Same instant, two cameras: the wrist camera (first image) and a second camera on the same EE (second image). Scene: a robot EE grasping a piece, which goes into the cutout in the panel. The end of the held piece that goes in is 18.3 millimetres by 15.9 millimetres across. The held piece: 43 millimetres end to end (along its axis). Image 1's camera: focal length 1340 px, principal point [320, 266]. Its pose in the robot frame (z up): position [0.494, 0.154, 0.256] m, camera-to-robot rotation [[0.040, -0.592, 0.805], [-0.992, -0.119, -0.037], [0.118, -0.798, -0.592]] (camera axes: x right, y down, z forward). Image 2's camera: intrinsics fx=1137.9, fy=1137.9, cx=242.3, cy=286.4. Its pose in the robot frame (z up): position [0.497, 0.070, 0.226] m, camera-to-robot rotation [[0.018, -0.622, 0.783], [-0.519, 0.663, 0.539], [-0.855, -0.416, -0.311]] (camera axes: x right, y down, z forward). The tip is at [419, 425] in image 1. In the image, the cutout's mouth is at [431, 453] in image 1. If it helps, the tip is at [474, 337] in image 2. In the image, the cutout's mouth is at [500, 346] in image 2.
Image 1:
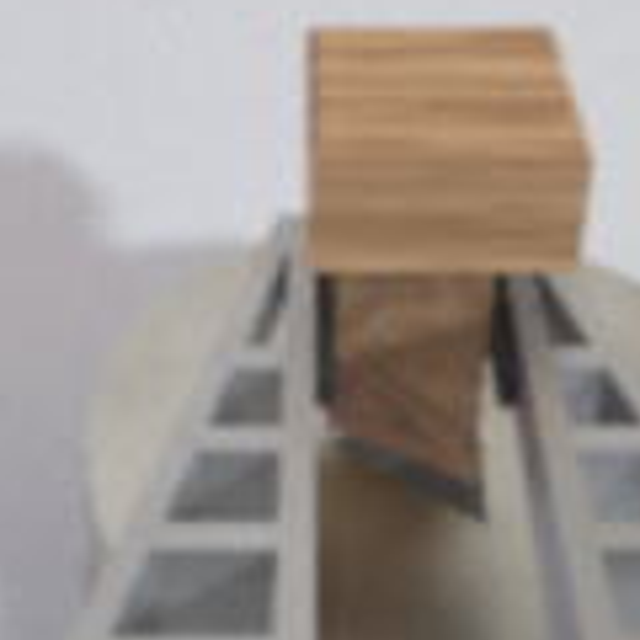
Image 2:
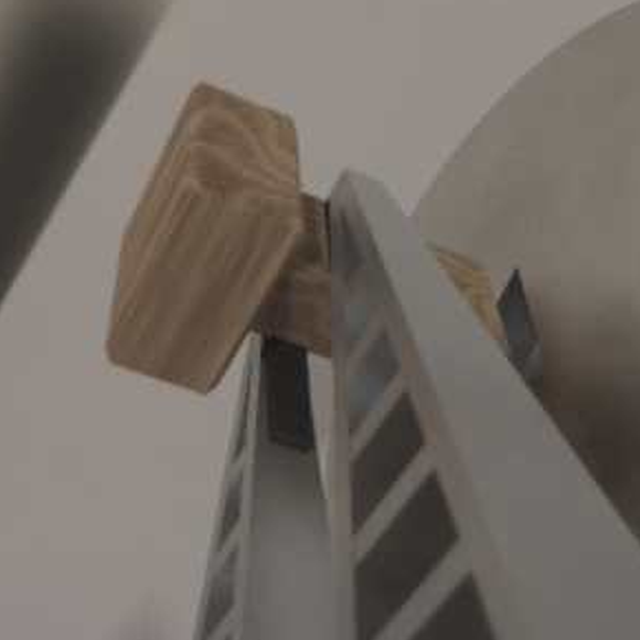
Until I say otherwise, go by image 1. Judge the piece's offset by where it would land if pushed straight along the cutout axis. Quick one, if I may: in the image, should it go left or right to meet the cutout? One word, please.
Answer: right
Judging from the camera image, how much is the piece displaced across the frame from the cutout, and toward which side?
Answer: 2.0 mm toward the left
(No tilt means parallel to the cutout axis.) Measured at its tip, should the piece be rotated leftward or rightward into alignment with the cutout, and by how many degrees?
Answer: Leftward, 7°
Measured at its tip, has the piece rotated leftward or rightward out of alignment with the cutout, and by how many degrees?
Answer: Rightward, 7°
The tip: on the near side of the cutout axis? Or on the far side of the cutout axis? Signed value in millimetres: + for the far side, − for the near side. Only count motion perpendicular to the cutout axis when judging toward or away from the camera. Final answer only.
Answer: 1.5
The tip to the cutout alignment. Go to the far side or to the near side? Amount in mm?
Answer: Near side, 1.5 mm
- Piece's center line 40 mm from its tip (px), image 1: [438, 112]
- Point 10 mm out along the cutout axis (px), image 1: [446, 387]
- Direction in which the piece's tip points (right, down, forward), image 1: [0.00, 0.81, 0.59]
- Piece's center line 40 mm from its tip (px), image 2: [176, 225]
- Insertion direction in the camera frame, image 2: [0.85, 0.42, 0.31]
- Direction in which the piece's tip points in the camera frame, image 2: [0.91, 0.33, 0.25]
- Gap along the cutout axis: 2.4 mm
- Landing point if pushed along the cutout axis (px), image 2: [489, 345]
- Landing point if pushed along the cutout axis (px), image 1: [416, 440]
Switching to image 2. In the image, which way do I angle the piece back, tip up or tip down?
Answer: Tip down
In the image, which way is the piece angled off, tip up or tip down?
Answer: Tip up
